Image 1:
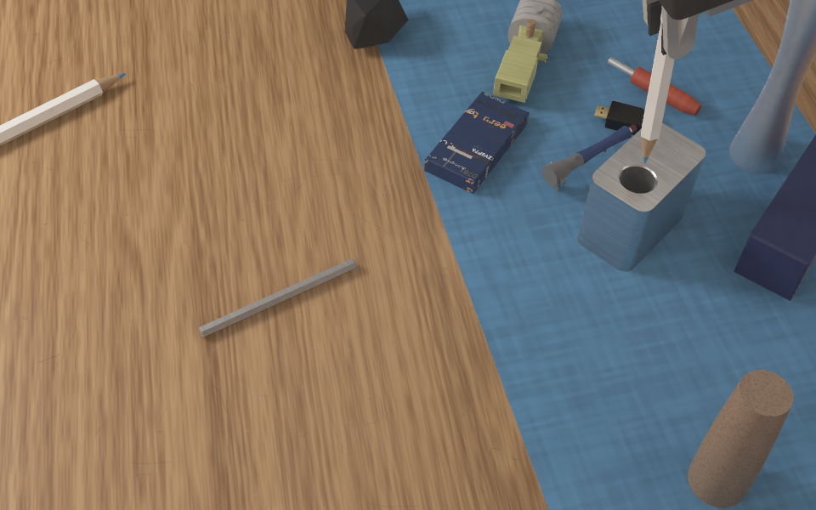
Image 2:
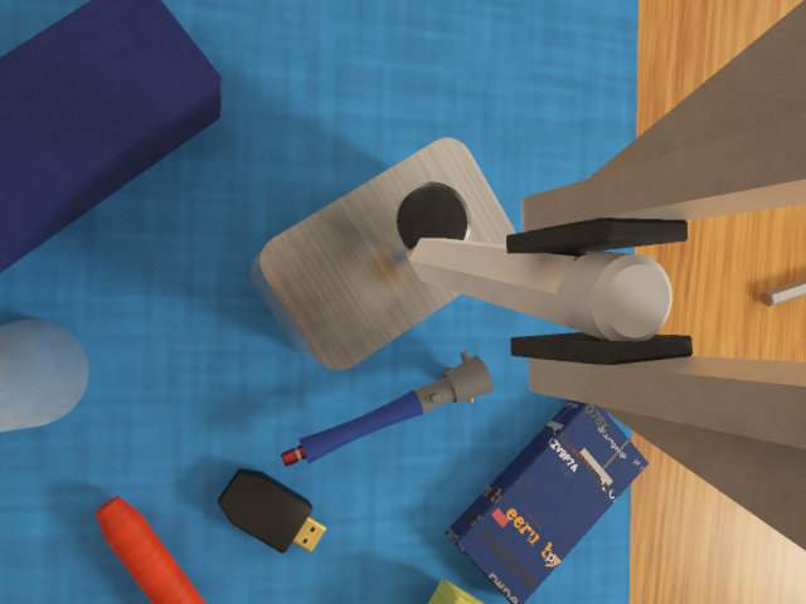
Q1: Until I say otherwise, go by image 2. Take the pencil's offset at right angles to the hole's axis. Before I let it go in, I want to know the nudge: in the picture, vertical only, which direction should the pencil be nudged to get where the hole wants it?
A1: Up
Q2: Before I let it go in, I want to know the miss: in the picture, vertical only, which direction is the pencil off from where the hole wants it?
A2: Down
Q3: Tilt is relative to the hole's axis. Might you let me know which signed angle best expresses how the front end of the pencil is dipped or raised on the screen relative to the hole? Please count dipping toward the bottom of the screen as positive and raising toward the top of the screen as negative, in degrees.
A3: -7.1°
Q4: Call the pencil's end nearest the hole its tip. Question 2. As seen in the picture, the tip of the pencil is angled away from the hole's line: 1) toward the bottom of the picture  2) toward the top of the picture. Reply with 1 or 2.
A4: 2
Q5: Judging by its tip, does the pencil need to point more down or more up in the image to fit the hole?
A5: down
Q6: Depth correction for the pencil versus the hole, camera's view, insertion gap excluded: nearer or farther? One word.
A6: farther
